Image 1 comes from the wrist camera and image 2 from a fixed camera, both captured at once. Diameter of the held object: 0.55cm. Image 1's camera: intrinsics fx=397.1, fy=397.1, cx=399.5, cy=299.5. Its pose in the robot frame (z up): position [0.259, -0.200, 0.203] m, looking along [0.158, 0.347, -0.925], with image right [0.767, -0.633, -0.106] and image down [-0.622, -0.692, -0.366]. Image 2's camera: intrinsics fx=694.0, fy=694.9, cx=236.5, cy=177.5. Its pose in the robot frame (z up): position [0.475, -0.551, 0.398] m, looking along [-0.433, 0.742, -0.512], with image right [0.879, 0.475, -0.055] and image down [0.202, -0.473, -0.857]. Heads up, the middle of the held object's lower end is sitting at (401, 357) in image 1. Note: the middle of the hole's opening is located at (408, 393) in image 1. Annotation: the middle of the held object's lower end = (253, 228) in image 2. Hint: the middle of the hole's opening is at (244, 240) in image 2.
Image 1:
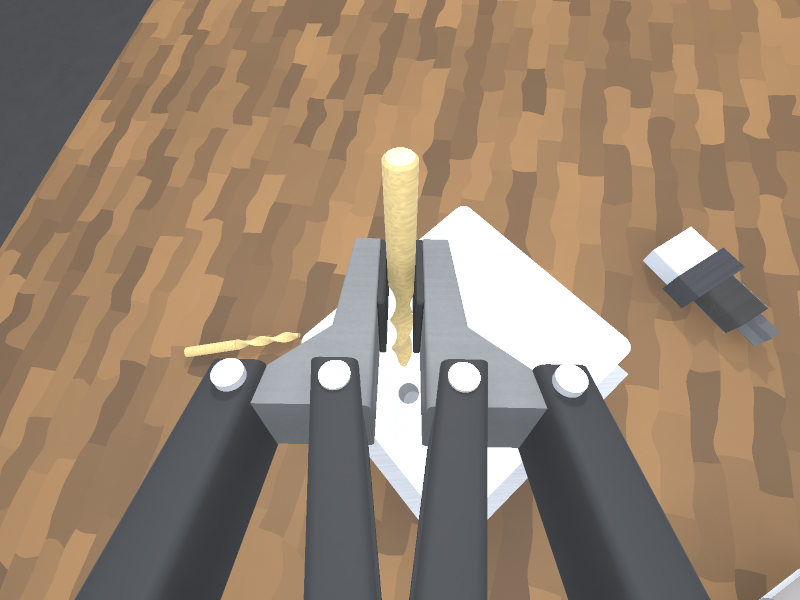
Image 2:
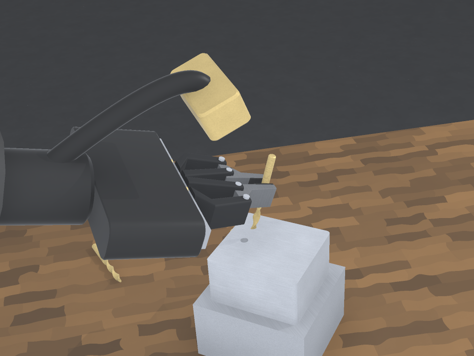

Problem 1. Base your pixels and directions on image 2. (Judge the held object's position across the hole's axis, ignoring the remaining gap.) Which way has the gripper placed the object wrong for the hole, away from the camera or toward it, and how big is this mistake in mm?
Away from the camera, 4 mm.
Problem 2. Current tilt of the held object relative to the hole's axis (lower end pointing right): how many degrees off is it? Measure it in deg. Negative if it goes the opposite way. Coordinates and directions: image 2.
-15
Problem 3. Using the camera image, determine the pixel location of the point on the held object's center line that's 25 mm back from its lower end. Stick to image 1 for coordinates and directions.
(401, 307)
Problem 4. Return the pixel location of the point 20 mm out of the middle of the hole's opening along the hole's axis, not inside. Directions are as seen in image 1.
(401, 380)
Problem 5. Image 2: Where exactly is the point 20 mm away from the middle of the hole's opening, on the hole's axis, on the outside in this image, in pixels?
(242, 218)
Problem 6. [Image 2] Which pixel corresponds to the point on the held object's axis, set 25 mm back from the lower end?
(260, 200)
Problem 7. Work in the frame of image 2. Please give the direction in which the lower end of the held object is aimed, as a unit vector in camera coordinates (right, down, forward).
[-0.20, 0.84, 0.50]
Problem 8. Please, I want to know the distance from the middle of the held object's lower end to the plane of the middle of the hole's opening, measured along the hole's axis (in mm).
8
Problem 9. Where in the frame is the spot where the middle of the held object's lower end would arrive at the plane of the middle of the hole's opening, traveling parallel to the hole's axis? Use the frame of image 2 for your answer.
(253, 236)
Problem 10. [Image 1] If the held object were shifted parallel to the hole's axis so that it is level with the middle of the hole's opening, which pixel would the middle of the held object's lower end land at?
(404, 364)
